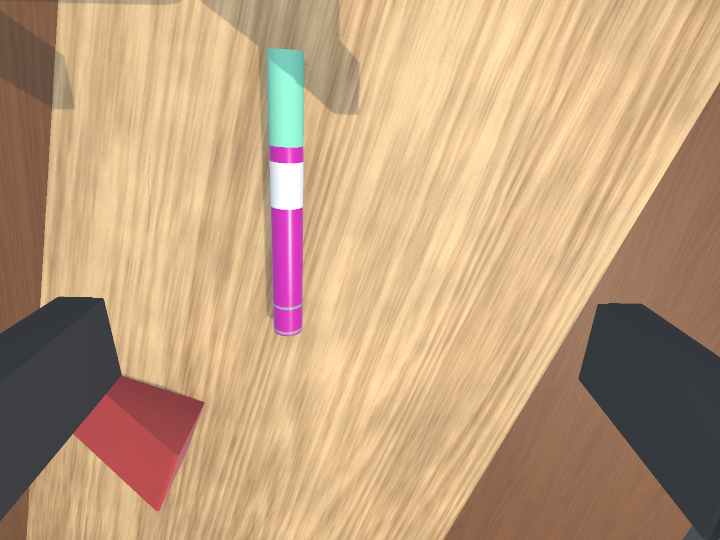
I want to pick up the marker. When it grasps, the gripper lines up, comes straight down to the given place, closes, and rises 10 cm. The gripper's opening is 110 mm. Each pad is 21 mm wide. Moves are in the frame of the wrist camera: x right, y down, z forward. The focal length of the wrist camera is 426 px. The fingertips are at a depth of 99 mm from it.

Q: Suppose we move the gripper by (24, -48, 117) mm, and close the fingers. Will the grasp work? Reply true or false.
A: false
